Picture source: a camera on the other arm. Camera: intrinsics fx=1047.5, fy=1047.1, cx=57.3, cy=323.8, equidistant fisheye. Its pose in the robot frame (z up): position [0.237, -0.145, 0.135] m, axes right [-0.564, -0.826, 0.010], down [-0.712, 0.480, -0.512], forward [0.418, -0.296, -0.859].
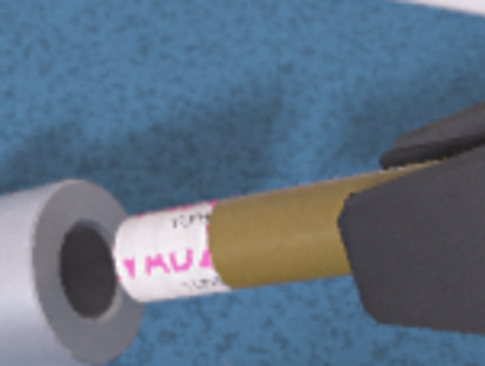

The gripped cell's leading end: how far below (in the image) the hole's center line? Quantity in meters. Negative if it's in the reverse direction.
-0.0006
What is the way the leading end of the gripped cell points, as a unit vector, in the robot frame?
[0.63, 0.48, -0.61]
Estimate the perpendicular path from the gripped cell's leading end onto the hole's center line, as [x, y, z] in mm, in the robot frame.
[-0.5, 0.4, -0.2]
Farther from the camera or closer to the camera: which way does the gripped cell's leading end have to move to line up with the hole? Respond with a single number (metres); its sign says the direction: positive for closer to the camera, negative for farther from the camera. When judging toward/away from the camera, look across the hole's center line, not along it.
0.0002
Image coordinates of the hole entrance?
(93, 271)
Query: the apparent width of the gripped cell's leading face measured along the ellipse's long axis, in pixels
82 px
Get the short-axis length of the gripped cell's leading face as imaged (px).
47 px
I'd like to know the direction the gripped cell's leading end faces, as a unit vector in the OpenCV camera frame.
[-0.76, 0.09, 0.64]
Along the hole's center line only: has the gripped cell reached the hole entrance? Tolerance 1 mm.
No
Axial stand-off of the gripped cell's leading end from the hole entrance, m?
0.0070 m
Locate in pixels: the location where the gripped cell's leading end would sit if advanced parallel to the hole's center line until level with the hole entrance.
(93, 266)
